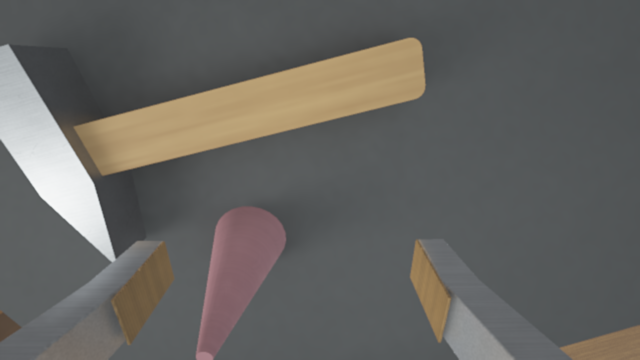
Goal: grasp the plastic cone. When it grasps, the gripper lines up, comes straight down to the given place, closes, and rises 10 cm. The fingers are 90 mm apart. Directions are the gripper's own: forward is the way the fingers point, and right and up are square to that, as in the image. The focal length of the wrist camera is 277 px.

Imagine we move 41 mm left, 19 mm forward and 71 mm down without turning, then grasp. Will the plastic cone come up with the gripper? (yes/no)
no

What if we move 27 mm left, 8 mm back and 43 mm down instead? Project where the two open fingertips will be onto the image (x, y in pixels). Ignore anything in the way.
(116, 359) and (339, 357)

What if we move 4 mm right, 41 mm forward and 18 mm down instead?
(221, 237) and (390, 236)

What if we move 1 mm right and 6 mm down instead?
(176, 272) and (414, 271)

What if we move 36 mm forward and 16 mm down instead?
(211, 240) and (386, 239)
